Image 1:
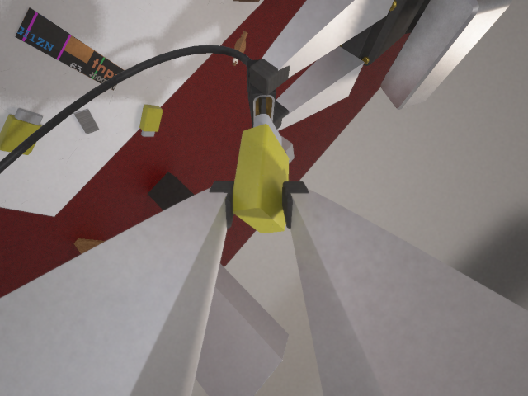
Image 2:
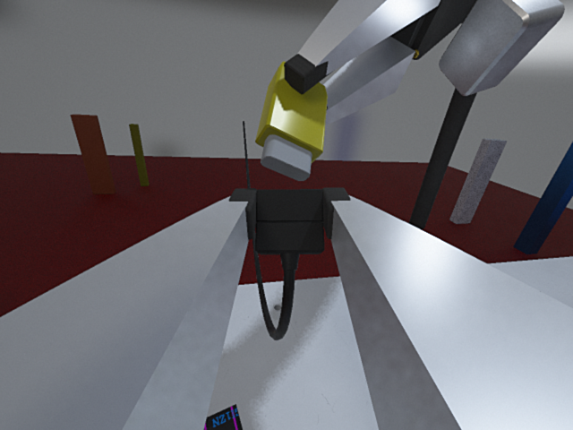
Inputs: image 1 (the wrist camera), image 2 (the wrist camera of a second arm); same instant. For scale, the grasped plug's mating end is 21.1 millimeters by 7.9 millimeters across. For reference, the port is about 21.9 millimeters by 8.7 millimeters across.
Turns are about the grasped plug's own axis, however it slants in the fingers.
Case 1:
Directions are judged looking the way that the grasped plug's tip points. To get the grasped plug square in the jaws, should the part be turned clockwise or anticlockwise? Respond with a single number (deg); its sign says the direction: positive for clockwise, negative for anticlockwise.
28
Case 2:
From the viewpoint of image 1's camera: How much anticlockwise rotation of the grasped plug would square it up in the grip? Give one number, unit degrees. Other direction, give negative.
-28
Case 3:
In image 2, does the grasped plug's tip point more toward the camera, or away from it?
toward
